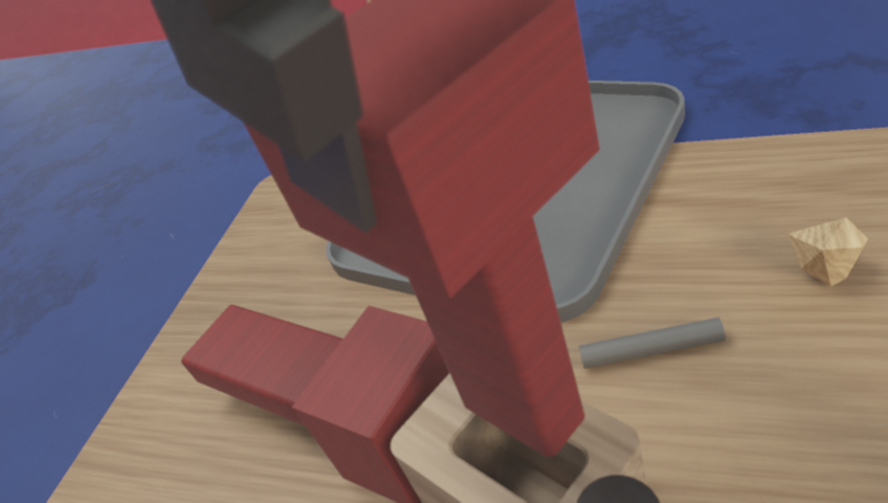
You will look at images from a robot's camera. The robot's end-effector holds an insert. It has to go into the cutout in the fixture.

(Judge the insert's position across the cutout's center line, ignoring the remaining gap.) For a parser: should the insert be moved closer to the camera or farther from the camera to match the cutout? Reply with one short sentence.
It should be moved closer to the camera.
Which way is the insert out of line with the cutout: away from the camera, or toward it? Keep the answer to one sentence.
It is out of line away from the camera.
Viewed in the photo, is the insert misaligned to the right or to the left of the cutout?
Right
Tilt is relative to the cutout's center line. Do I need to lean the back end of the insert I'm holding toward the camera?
Yes.
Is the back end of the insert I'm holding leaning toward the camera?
No.
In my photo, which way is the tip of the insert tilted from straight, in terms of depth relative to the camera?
Toward the camera
